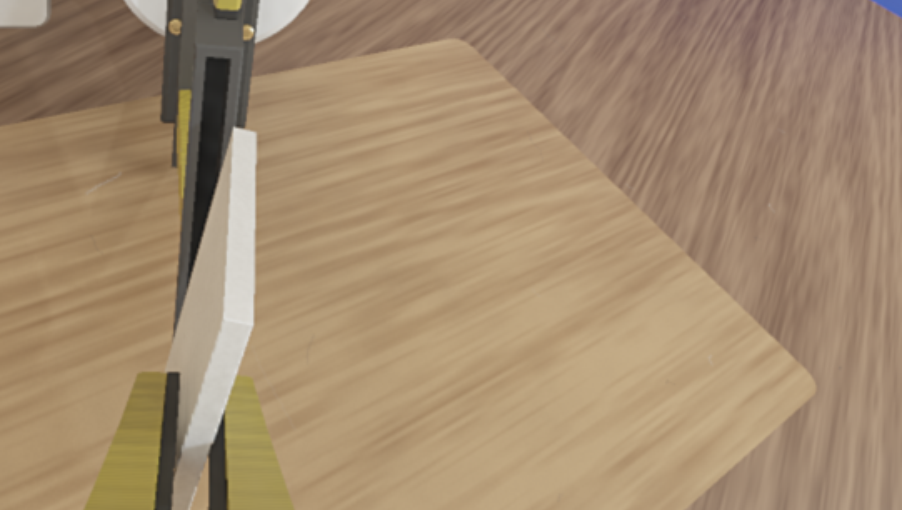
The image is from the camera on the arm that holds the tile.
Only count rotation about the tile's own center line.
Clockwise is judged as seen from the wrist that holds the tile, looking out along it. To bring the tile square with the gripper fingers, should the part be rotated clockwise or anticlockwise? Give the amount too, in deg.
anticlockwise, 10°
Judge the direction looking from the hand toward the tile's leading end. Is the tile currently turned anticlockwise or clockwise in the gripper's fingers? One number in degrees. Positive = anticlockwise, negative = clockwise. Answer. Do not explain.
-10
